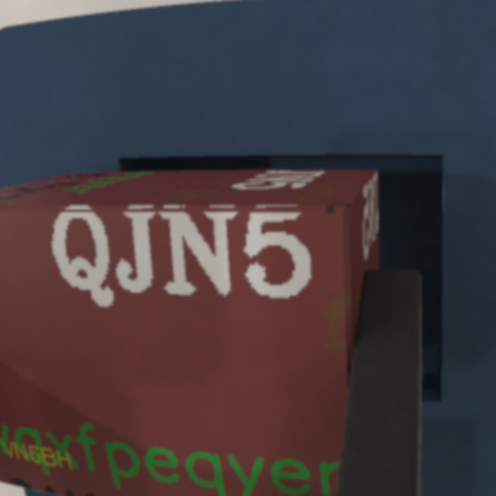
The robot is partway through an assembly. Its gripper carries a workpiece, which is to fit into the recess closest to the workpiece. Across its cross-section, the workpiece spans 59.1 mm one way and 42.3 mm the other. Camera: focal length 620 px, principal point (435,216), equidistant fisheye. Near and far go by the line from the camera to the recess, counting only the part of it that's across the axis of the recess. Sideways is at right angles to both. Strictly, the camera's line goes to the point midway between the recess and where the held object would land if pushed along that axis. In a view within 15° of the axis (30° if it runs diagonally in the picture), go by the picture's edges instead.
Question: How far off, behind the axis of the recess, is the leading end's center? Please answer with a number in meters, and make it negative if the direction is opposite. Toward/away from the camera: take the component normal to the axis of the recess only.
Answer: +0.0088
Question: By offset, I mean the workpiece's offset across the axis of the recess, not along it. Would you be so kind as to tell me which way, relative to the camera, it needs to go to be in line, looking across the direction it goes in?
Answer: Toward the camera
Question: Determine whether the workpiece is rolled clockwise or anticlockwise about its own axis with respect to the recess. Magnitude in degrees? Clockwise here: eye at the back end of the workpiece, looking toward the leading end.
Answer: 0 deg
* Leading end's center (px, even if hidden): (218,287)
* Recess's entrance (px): (272,279)
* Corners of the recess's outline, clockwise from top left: (119,157), (443,154), (441,401), (132,384)
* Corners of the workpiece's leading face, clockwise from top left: (74,176), (374,173), (378,395), (98,378)
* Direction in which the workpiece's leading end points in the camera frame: [-0.01, -0.17, 0.98]
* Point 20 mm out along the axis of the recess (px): (238,303)
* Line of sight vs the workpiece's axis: 25 deg
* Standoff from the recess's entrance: 0.0025 m
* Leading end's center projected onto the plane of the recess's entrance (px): (222,284)
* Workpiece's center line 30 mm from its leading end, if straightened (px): (146,328)
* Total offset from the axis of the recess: 0.0097 m
